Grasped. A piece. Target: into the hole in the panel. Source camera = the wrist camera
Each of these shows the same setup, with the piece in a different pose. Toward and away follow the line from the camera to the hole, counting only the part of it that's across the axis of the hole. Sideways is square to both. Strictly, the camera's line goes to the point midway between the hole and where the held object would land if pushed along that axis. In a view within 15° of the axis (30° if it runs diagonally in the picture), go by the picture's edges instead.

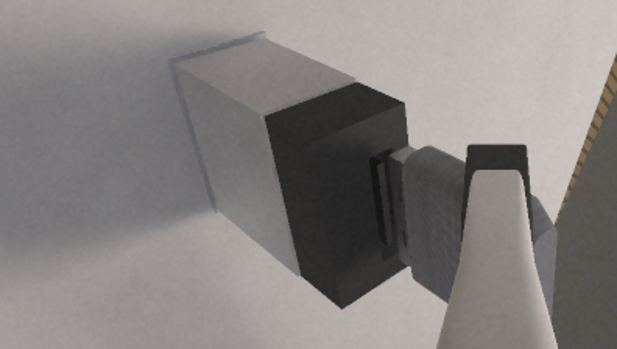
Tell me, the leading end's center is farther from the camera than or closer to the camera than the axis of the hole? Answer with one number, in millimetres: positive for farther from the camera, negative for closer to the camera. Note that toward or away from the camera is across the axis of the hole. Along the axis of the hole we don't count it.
-1.5
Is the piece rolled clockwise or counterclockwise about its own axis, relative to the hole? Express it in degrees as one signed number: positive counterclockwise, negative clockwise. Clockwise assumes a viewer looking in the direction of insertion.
0
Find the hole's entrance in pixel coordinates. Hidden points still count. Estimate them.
(387, 207)
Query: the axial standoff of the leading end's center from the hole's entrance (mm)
5.8 mm

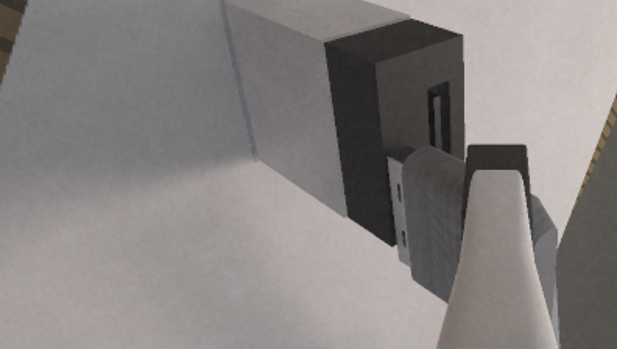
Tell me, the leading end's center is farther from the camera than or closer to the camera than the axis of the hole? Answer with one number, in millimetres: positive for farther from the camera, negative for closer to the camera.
-1.7
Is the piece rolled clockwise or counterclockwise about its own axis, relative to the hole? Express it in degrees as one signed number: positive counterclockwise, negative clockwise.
1
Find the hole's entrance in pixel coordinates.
(440, 143)
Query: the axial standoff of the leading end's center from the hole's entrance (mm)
0.3 mm

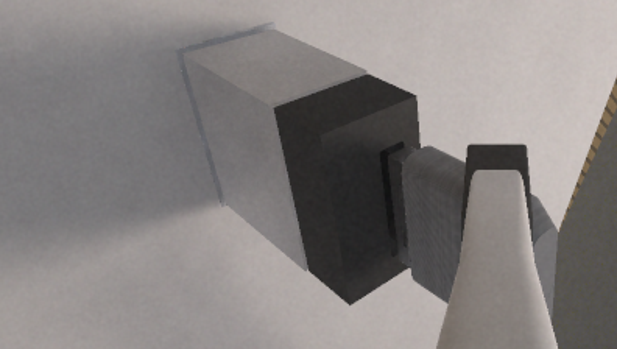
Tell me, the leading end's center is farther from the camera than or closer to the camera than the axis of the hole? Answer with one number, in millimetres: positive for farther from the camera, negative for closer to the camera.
0.0
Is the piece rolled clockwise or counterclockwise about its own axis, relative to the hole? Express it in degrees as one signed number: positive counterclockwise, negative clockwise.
0
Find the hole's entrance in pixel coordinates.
(397, 201)
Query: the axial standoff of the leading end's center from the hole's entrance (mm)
2.4 mm

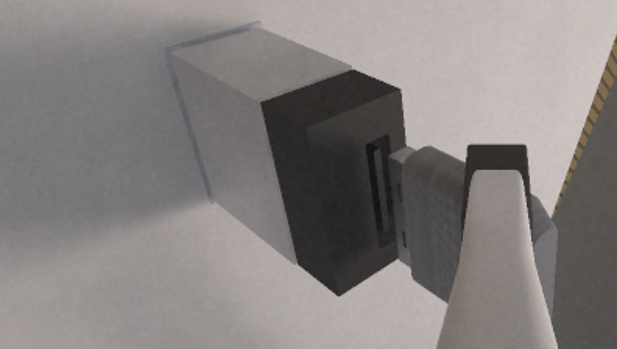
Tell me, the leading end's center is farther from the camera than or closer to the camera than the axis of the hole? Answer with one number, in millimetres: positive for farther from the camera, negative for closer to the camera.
0.0
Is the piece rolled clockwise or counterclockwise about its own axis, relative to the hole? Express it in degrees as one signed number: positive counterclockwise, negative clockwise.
0
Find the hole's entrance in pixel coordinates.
(384, 194)
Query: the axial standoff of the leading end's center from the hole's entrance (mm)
7.9 mm

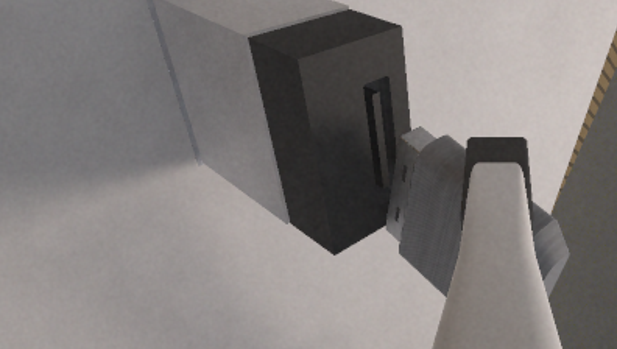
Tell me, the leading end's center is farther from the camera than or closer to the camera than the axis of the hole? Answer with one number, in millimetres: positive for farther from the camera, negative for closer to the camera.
6.7
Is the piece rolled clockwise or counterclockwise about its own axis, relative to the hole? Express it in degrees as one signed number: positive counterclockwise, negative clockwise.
0
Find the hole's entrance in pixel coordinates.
(383, 143)
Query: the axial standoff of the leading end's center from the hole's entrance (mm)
5.1 mm

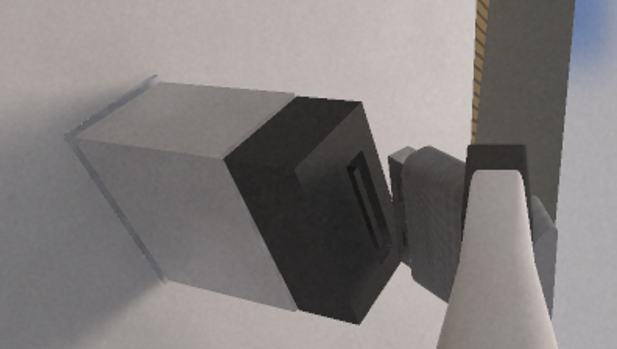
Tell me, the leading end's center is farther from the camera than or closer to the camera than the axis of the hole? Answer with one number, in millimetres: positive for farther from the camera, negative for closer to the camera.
2.3
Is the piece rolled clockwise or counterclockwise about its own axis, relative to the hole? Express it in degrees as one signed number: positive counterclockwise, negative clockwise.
-8
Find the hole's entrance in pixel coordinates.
(371, 210)
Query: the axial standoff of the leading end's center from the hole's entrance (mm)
7.7 mm

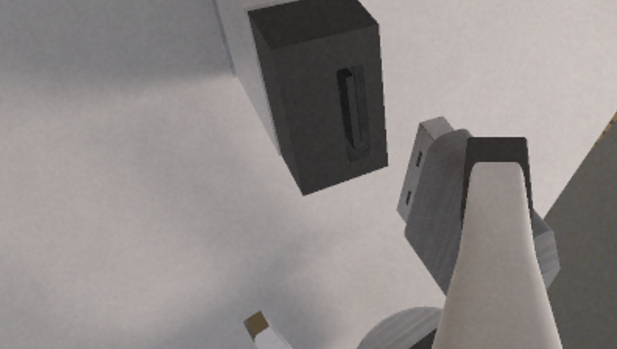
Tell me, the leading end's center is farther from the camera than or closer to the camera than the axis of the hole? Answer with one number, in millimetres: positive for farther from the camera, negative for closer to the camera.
-1.5
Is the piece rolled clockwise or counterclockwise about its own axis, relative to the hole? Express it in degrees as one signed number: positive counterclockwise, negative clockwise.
-9
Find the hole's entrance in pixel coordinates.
(355, 116)
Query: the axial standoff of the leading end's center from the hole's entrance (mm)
29.6 mm

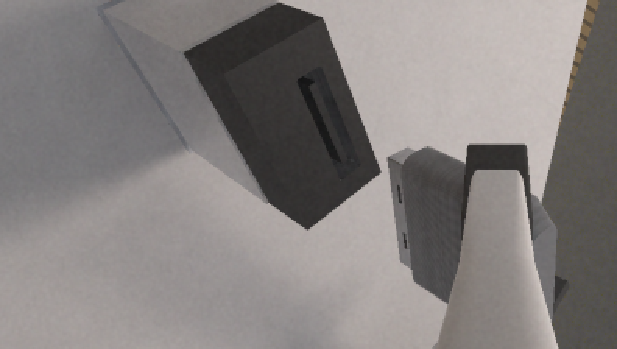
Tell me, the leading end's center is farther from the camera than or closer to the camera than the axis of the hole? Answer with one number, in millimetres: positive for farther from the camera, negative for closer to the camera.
13.8
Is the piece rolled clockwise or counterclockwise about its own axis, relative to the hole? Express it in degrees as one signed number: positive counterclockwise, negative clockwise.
-13
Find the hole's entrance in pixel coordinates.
(331, 126)
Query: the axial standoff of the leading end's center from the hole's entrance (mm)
24.2 mm
